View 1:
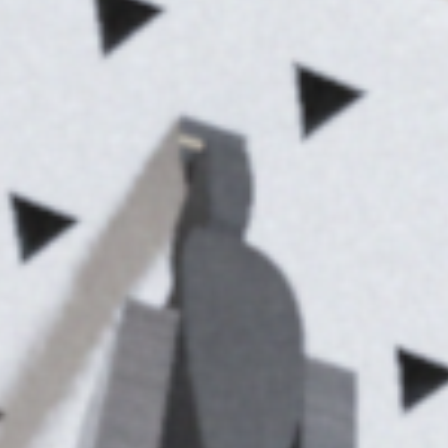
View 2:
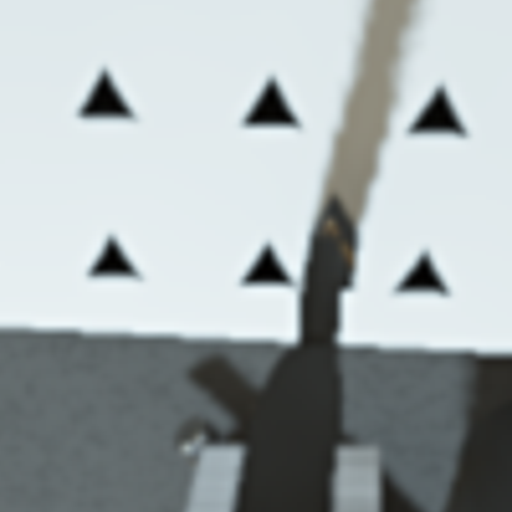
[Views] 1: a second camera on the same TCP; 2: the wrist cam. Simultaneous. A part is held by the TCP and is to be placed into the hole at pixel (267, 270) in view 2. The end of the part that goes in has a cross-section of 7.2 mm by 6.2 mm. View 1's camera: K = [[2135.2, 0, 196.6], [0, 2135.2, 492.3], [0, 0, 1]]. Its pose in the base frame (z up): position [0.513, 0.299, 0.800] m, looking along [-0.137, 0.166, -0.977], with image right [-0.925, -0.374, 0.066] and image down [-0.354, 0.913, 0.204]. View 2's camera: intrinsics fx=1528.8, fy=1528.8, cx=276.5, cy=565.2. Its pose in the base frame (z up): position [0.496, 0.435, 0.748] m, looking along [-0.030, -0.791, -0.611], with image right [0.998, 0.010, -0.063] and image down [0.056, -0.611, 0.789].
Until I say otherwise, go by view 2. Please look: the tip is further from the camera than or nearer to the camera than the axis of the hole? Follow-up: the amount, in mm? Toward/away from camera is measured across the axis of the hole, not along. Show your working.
View 2: tip at (334, 219), hole at (267, 270)
View 1: tip at (206, 142), hole at (321, 98)
Let g be the gap along the axis, d the offset away from view 2's camera, and s the offset to the right in view 2
s ≈ 8.3 mm
In view 2 it looks -7.9 mm out along the axis: 0.47 g + 0.88 d - 0.04 s = -7.9
In view 1 it looks 2.6 mm out along the axis: 0.24 g - 0.8 d - 0.54 s = 2.6
Solving: g = 0.3 mm, d = -8.8 mm
=> 8.8 mm nearer

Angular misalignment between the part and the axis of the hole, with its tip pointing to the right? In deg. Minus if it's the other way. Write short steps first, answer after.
Tip at (334, 219)
50 mm back along its center line: (303, 426)
If it were straight, that would be at (321, 426)
The difference has a component of 17.5 px to the left
At about 9.25 px/mm, that's 17.5 / 9.25 = 1.9 mm
Its back end leans asin(1.9 / 50) = 2° that way, so its tip points to the right
=> +2

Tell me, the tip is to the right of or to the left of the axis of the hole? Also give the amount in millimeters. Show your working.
Tip at (334, 219), hole at (267, 270)
Gap along the axis ≈ 0.3 mm
Pushed straight in, it lands at (334, 218)
Its miss has a component of 61.5 px to the right
Scale that way ≈ 7.39 px/mm
Offset = 61.5 / 7.39 = 8.3 mm
=> 8.3 mm right
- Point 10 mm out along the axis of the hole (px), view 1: (324, 124)
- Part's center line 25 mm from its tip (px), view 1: (211, 219)
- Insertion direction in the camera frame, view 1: [0.02, -0.41, 0.91]
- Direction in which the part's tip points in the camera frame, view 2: [0.10, -0.62, 0.78]
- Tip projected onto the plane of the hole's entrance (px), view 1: (206, 141)

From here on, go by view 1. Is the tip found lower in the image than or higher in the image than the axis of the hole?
Lower

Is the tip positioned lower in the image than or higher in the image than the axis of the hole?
Lower
